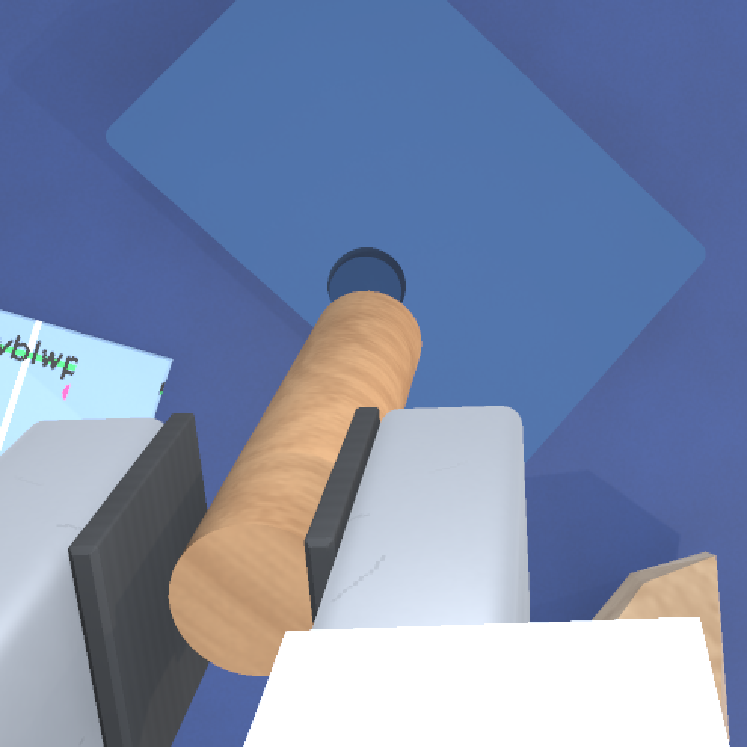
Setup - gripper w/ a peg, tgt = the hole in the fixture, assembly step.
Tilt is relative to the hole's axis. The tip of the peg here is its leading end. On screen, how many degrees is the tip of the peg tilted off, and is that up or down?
20°, up
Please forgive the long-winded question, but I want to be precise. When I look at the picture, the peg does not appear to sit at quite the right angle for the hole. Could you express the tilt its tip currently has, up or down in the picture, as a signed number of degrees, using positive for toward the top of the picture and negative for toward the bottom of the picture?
+20°
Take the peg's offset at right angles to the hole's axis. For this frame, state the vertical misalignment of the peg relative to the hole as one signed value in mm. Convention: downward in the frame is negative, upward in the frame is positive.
-12 mm
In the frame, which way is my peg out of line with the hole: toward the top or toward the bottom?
bottom
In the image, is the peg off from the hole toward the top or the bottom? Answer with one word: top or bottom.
bottom
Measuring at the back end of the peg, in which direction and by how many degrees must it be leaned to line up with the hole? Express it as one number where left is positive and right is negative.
-9°
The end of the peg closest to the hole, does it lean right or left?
It leans right.
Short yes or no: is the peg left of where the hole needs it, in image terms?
Yes
